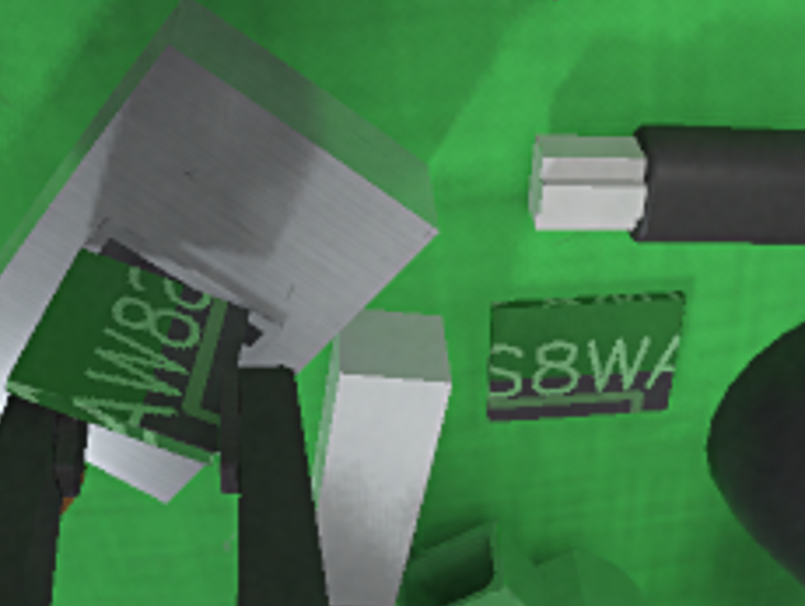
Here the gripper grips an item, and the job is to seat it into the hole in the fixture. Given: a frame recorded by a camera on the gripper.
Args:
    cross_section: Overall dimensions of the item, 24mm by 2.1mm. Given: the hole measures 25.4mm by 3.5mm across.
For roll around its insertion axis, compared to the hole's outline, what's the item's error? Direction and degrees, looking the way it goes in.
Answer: Counterclockwise 17°
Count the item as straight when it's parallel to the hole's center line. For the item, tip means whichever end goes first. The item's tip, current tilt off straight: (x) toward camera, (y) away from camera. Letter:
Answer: y
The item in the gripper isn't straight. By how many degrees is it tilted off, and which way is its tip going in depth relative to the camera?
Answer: 6°, tip away from the camera
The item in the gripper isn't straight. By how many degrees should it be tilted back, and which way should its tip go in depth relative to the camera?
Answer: 6°, tip toward the camera
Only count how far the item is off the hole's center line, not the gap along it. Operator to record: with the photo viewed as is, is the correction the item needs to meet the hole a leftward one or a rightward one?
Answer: Rightward
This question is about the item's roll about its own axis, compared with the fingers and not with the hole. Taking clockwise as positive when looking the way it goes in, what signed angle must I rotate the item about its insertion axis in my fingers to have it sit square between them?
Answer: -22°
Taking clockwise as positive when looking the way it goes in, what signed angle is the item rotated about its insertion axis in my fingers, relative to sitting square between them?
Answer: 22°
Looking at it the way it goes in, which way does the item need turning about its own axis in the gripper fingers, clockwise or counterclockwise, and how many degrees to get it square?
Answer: 22° counterclockwise
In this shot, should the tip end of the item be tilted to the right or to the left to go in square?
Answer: It should be tilted to the left.
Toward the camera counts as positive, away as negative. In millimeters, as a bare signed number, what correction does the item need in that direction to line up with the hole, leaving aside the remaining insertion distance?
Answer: -2.5
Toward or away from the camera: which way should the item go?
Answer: Away from the camera
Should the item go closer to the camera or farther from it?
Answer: Farther
